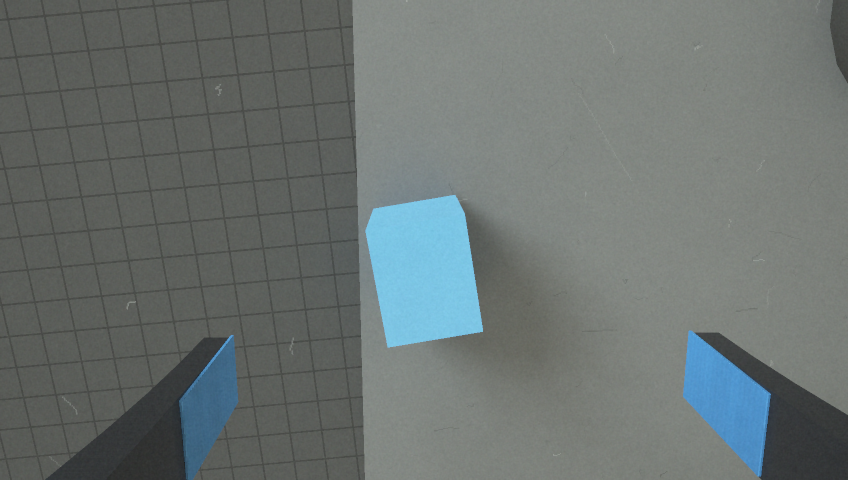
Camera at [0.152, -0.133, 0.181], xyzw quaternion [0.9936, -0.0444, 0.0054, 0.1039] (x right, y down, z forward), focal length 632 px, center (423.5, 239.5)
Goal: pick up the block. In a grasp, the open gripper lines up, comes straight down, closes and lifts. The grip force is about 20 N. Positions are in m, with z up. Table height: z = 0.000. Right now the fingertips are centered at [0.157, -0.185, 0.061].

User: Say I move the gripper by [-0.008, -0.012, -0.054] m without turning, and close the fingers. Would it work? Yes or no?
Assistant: No
